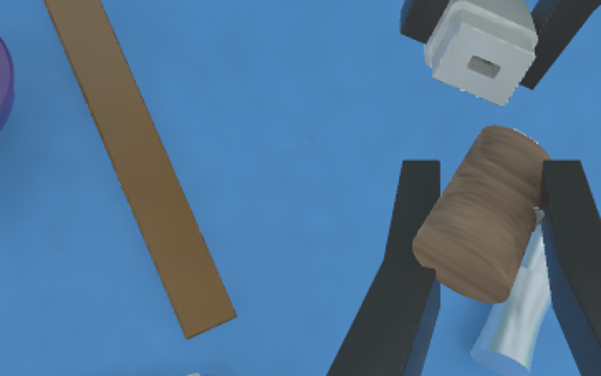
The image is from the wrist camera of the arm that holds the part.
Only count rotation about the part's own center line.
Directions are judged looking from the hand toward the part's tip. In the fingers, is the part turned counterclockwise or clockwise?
Clockwise
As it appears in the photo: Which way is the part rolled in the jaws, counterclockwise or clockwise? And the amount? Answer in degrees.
Clockwise, 28°
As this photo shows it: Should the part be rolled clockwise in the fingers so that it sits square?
No
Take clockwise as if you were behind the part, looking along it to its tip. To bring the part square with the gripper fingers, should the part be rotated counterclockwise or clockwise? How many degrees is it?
Counterclockwise, 28°
